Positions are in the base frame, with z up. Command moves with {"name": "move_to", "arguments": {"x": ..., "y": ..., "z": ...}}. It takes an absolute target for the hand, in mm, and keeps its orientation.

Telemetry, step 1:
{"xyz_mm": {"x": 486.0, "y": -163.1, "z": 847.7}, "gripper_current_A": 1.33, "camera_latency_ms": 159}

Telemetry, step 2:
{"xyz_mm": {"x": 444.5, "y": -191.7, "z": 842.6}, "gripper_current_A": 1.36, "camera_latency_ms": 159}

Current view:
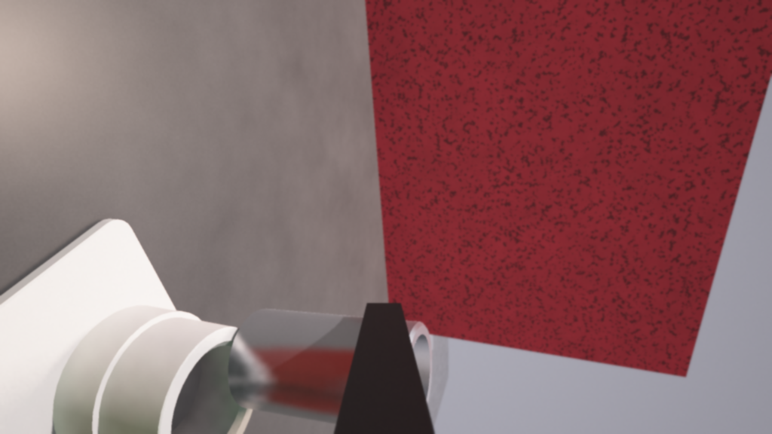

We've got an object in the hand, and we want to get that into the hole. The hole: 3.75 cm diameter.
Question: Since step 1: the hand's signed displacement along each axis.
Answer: {"x": -41.5, "y": -28.6, "z": -5.1}

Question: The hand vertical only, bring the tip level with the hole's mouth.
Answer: {"name": "move_to", "arguments": {"x": 444.5, "y": -191.7, "z": 839.8}}

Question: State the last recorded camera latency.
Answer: 159 ms
